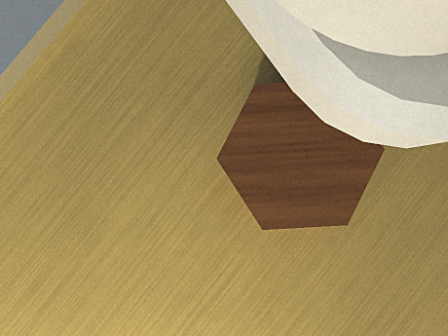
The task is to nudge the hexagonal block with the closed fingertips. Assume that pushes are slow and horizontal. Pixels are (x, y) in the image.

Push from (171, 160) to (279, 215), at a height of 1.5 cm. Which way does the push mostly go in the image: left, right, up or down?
right

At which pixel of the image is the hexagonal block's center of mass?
(298, 156)

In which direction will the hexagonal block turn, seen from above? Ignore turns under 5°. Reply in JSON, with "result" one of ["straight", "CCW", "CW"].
{"result": "CCW"}
